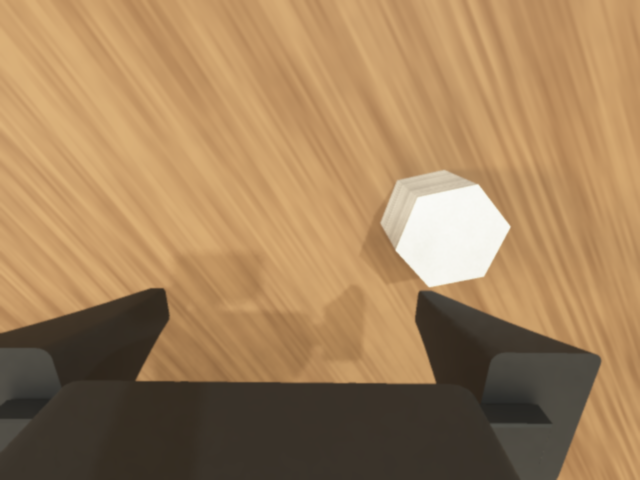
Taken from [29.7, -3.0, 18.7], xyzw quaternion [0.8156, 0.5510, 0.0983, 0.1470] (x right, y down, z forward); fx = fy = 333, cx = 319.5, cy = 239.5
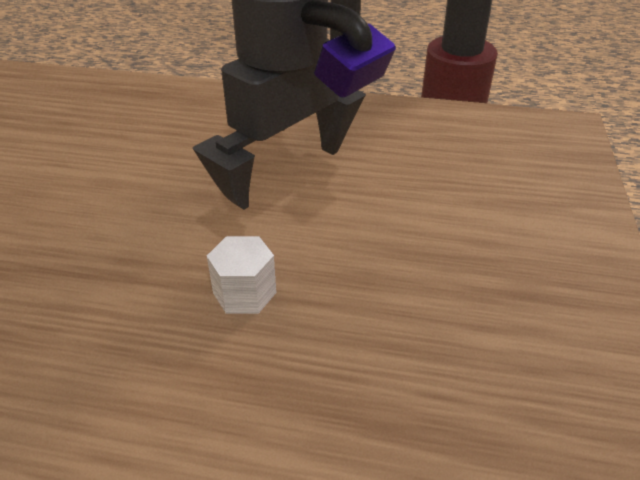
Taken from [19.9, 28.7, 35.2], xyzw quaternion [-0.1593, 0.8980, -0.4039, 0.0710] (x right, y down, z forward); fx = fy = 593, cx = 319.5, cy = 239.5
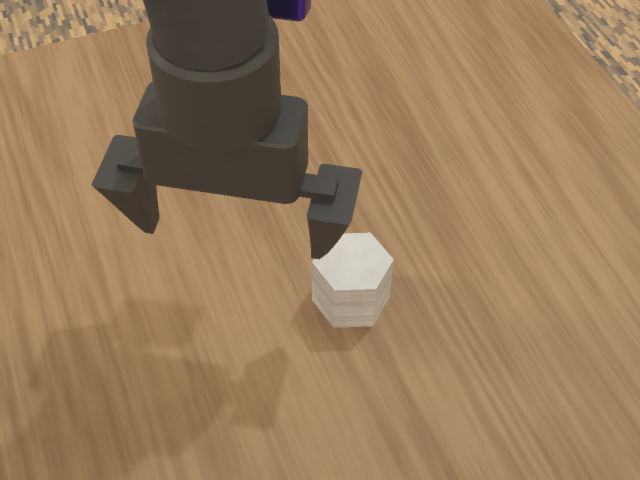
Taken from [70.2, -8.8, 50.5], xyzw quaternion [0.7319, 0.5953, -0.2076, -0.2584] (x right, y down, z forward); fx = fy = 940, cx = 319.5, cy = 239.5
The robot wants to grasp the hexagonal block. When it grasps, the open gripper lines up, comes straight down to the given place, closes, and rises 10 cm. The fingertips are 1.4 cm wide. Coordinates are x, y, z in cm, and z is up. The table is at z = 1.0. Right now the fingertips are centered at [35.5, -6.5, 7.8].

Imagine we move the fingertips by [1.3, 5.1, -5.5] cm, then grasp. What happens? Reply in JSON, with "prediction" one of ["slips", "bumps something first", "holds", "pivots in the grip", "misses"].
{"prediction": "holds"}
